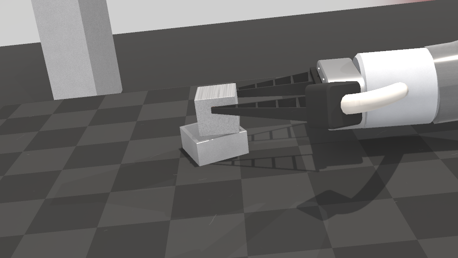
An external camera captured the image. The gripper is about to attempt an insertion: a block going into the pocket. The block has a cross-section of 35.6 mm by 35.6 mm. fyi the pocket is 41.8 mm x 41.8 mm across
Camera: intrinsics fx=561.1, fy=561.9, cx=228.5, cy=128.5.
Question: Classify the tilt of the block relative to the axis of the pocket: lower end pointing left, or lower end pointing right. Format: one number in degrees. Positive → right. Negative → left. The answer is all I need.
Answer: 1
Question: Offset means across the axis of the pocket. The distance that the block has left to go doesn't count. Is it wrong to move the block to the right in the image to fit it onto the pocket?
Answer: Yes
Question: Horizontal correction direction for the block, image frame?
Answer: left
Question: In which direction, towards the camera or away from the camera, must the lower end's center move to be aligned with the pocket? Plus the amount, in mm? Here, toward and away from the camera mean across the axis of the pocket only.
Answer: Can't tell exactly from this view: somewhere between 1.0 mm towards and 10.0 mm away. A closer look or another angle would help.
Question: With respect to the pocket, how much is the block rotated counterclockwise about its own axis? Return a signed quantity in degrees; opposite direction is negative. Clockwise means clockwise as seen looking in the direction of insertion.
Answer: -24
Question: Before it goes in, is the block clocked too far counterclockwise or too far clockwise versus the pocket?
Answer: clockwise
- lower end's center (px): (220, 127)
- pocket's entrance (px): (212, 128)
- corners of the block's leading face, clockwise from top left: (202, 121), (239, 117), (239, 132), (199, 136)
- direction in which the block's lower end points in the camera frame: [0.12, 0.91, 0.39]
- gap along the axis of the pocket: 2.0 mm
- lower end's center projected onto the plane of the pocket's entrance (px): (220, 129)
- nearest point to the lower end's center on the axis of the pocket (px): (212, 126)
